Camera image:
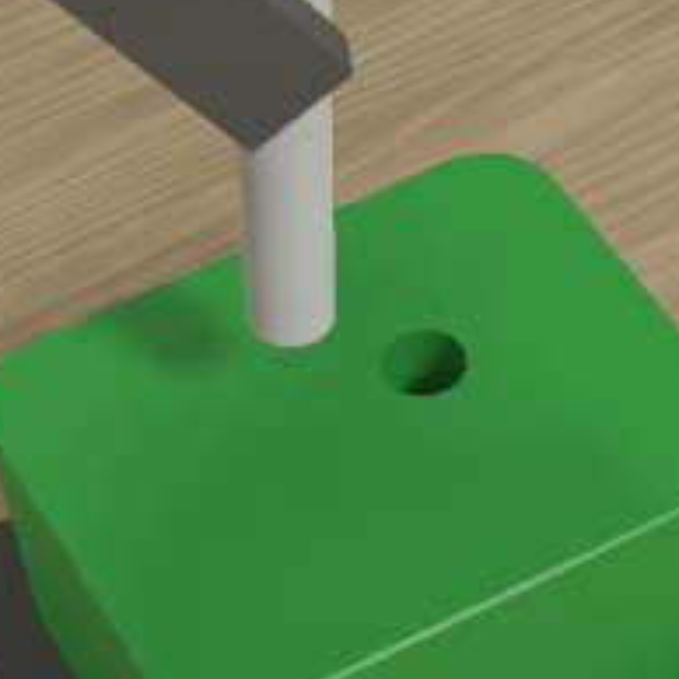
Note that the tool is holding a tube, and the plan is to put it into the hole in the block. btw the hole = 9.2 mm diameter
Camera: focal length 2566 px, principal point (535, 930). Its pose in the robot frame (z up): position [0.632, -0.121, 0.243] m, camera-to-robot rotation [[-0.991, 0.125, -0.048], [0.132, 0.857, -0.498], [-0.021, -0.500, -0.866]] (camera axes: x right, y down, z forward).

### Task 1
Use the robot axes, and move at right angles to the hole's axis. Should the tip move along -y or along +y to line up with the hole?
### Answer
-y
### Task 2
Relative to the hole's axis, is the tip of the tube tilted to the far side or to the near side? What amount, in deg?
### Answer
2° to the near side
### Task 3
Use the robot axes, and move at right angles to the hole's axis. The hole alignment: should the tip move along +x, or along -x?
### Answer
-x
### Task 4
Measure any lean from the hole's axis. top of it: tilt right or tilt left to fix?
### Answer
left
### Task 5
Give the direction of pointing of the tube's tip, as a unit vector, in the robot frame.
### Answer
[0.08, 0.04, -1.00]
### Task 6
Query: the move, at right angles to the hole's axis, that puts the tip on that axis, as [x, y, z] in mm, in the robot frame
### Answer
[-12.9, -5.4, 0.0]
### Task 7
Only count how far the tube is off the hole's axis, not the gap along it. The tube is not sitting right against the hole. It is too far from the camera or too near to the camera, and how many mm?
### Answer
Too near to the camera, by 6 mm.
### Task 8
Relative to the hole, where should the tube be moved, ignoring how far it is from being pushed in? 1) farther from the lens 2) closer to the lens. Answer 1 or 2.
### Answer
1
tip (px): (289, 314)
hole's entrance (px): (424, 362)
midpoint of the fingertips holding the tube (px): (294, 45)
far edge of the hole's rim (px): (419, 330)
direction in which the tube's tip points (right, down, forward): [-0.05, 0.54, 0.84]
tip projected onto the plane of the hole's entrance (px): (304, 416)
